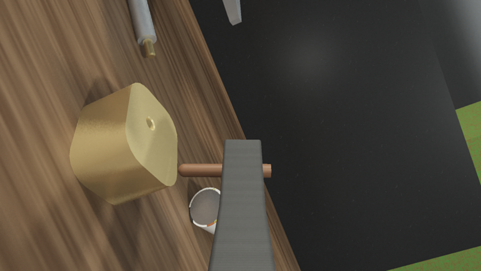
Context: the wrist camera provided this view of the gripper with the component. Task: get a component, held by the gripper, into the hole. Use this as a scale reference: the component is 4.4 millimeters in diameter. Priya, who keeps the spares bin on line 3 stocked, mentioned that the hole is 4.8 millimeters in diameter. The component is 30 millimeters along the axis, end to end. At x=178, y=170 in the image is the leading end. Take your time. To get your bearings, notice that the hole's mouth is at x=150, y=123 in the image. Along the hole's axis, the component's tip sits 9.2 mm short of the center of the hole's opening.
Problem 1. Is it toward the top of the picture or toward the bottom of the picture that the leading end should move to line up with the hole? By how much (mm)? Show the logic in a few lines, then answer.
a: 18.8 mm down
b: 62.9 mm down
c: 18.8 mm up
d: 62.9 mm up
Leading end at x=178, y=170, hole at x=150, y=123
Gap along the axis ≈ 9.2 mm
Pushed straight in, it lands at x=154, y=179
Its miss has a component of 53.4 px toward the bottom of the picture
Scale that way ≈ 2.84 px/mm
Offset = 53.4 / 2.84 = 18.8 mm
Answer: c
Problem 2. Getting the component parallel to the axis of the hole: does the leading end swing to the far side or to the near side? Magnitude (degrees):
far side, 11°
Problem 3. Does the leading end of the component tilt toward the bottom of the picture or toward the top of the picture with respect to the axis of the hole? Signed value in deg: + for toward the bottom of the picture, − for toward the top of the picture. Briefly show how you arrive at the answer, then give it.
Leading end at x=178, y=170
30 mm back along its center line: x=269, y=170
If it were straight, that would be at x=262, y=138
The difference has a component of 35.3 px toward the bottom of the picture
At about 3.12 px/mm, that's 35.3 / 3.12 = 11.3 mm
Its rear end leans asin(11.3 / 30) = 22° that way, so its leading end points toward the top of the picture
Answer: -22
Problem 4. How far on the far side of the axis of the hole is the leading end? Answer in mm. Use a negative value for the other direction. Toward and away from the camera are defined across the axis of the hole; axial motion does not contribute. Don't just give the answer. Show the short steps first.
Leading end at x=178, y=170, hole at x=150, y=123
Gap along the axis ≈ 9.2 mm
Pushed straight in, it lands at x=154, y=179
Its miss has a component of 18.1 px to the near side
Scale that way ≈ 1.33 px/mm
Offset = 18.1 / 1.33 = 13.6 mm
Answer: -13.6
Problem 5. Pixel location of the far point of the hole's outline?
x=153, y=122
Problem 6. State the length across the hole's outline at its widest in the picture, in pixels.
13 px
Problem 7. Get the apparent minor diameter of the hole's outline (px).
6 px
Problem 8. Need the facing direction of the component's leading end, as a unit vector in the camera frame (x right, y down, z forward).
[-1.00, 0.00, 0.01]
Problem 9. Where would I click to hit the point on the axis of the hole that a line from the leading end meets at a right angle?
x=172, y=114
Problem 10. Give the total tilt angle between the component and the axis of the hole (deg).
25°
